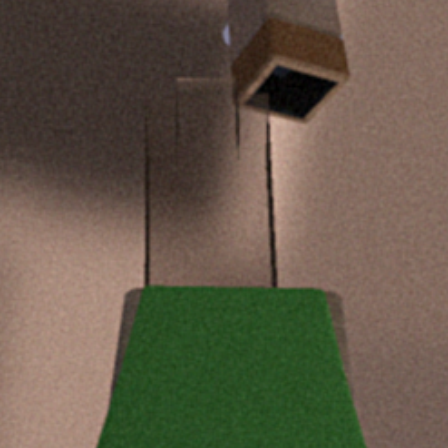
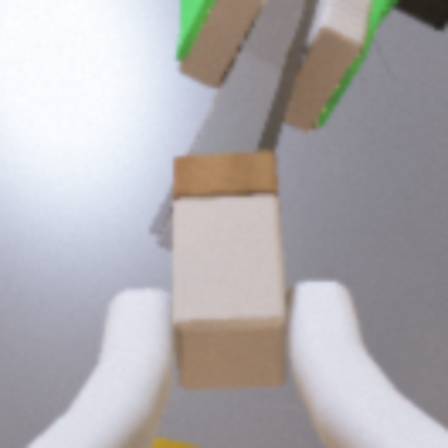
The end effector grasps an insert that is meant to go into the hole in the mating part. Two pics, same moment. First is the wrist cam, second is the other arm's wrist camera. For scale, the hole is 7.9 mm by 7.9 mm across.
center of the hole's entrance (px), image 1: [290, 93]
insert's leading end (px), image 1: [206, 100]
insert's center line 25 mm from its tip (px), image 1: [210, 262]
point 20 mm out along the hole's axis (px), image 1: [308, 245]
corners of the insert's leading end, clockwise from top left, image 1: [176, 77], [236, 76], [235, 123], [178, 124]
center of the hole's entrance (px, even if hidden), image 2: [225, 187]
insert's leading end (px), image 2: [193, 239]
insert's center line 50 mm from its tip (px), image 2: [285, 10]
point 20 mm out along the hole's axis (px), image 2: [221, 66]
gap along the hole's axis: 1.1 mm
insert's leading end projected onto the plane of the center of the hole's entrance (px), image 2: [193, 246]
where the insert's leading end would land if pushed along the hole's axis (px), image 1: [206, 93]
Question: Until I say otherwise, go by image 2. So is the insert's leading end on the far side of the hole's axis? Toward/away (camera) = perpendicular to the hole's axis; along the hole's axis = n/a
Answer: yes
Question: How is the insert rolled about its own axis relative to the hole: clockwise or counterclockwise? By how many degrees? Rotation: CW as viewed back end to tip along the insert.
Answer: counterclockwise, 25 degrees
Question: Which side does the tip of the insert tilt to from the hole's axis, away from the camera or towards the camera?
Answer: towards
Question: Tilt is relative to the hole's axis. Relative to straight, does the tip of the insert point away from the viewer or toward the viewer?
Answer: toward
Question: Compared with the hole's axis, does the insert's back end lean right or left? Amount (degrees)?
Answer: right, 15 degrees
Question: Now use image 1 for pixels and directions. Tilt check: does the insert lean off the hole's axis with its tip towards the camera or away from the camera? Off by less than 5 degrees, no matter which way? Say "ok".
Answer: away
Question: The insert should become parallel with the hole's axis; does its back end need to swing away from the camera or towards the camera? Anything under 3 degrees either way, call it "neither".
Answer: away
